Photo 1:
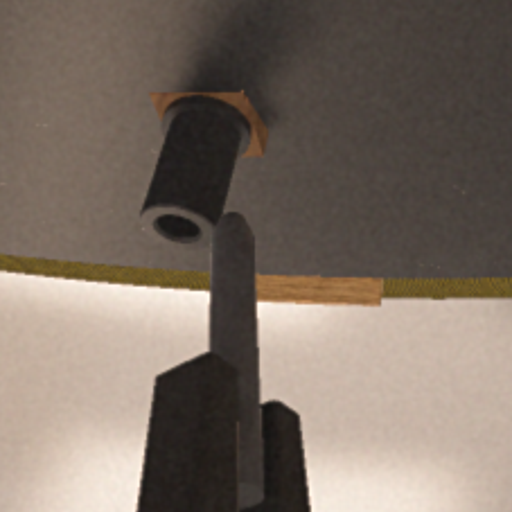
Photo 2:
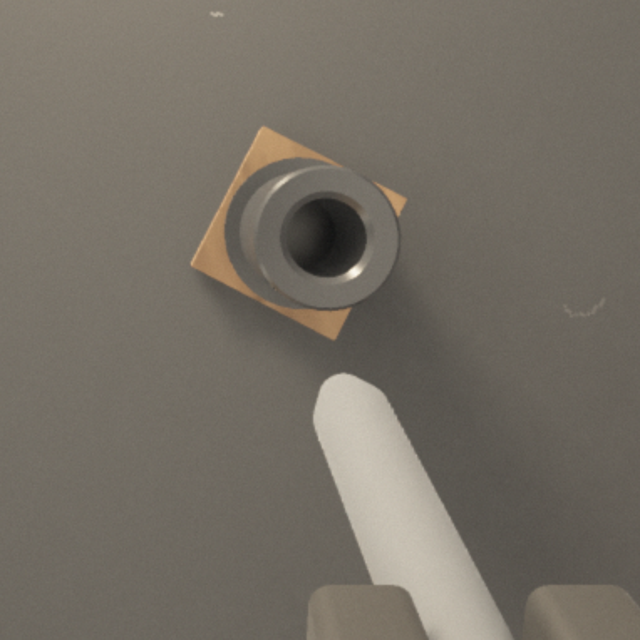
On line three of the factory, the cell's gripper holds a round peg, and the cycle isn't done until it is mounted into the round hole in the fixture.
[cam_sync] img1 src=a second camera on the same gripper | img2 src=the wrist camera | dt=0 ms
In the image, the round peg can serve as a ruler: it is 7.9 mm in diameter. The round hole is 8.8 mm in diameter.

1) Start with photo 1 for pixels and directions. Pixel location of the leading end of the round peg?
x=232, y=221
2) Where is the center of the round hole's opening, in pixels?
x=177, y=229
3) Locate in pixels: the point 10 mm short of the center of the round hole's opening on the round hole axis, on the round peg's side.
x=165, y=271
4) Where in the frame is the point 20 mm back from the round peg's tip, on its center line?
x=233, y=300
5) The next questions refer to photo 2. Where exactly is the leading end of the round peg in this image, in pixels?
x=342, y=394
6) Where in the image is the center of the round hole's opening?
x=327, y=237
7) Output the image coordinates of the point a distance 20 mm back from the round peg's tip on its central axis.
x=390, y=502
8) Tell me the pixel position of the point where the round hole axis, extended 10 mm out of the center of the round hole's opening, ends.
x=341, y=240
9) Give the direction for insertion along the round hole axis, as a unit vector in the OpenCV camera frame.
[0.07, 0.06, 1.00]
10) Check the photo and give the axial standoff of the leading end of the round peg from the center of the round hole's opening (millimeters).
3.3
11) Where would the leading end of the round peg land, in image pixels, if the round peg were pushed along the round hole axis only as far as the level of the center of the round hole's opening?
x=337, y=389
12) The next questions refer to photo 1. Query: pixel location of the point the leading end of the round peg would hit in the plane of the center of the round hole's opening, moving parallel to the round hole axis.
x=235, y=207
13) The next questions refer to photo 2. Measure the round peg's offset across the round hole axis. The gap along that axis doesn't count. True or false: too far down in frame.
True
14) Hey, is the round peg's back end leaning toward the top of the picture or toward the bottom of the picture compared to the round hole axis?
down
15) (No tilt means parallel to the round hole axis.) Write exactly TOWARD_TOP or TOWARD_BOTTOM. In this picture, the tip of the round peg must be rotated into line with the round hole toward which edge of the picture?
TOWARD_BOTTOM
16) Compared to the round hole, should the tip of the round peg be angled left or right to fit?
Right.
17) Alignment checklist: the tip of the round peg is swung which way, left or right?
left
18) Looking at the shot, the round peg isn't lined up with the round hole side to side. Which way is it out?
Right
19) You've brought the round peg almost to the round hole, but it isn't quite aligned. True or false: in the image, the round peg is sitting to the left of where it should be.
False
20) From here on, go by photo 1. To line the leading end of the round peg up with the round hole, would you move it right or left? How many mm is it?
9.8 mm left
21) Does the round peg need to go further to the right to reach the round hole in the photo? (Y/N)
N
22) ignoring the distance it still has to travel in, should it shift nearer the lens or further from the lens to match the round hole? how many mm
further from the lens, 13.2 mm
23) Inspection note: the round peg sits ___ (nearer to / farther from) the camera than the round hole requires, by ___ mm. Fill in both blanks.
Nearer to, 13.2 mm
